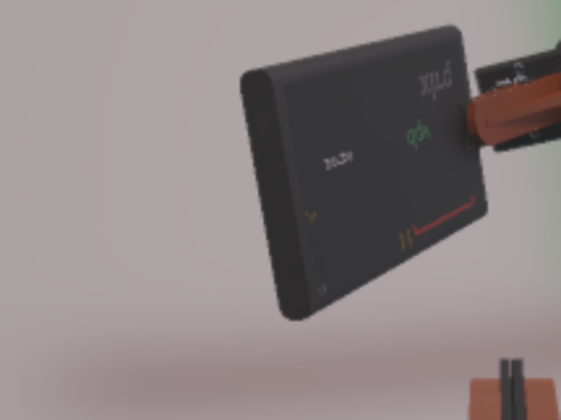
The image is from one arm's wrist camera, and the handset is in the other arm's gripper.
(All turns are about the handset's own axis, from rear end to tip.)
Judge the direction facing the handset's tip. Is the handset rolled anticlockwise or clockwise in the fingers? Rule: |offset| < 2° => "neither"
Clockwise
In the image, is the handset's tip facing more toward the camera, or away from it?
Toward
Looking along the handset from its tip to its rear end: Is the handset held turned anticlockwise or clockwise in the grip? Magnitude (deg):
Clockwise, 7°
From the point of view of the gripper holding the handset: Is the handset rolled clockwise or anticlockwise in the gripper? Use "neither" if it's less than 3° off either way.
Anticlockwise
